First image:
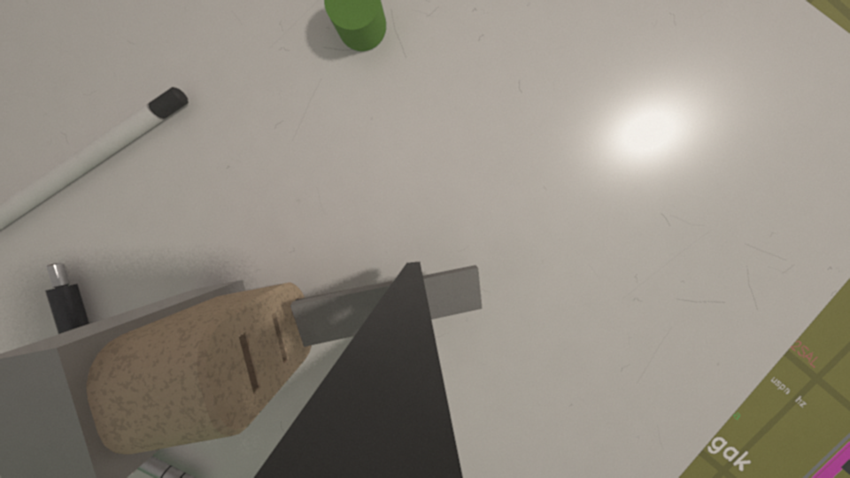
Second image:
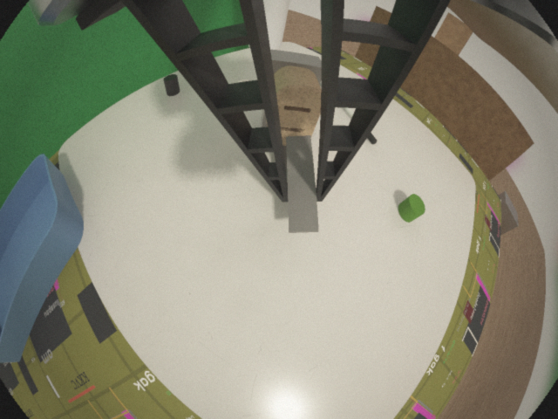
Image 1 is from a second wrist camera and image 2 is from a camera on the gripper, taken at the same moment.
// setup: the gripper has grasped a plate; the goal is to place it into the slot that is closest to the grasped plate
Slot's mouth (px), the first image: (280, 337)
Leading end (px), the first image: (297, 324)
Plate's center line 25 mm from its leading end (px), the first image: (367, 310)
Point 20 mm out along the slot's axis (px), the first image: (334, 327)
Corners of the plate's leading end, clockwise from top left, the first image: (291, 301), (305, 342), (303, 347), (290, 305)
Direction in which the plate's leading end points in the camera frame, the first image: [-0.98, 0.18, -0.10]
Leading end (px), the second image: (298, 136)
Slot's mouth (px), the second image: (291, 129)
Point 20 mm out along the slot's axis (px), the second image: (294, 150)
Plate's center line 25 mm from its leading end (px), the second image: (300, 167)
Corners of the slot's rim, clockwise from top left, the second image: (280, 127), (304, 129), (303, 132), (279, 130)
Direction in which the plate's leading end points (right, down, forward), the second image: [-0.01, -0.96, 0.30]
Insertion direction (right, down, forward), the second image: [-0.05, -0.90, 0.42]
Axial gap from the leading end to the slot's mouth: 7.8 mm
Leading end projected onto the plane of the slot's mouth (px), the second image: (297, 129)
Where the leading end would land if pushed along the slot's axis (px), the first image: (276, 328)

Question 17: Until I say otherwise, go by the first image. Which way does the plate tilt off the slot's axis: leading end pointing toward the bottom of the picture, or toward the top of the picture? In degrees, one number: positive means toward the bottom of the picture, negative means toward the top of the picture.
1.1

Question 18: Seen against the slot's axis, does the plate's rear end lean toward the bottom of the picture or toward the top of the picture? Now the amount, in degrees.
1.1 degrees up

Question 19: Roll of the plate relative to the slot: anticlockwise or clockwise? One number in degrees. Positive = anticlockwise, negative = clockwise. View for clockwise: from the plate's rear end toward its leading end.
15.0

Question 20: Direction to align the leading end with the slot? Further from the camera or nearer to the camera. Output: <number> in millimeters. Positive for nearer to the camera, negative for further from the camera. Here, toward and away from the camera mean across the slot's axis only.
-2.0

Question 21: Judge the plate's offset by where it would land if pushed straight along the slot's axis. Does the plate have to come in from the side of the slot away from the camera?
No

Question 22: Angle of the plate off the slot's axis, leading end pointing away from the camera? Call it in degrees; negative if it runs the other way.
-8.2

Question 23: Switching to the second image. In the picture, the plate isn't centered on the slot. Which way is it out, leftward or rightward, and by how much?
Rightward, 3.8 mm

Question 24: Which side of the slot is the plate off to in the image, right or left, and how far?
Right, 3.8 mm

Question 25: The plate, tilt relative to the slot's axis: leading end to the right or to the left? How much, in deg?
3.8 degrees right

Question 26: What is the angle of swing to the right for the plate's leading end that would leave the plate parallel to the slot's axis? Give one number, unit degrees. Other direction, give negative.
-3.8
